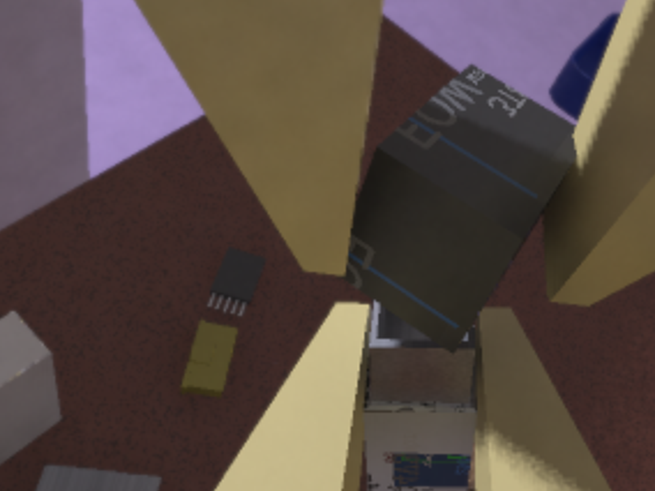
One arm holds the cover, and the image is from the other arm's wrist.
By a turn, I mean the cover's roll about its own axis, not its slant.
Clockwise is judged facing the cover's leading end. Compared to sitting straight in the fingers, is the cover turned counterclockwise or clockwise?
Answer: counterclockwise

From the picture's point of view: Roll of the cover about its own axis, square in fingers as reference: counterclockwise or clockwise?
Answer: clockwise

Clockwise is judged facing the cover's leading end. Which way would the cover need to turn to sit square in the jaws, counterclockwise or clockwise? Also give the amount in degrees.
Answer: clockwise, 27°
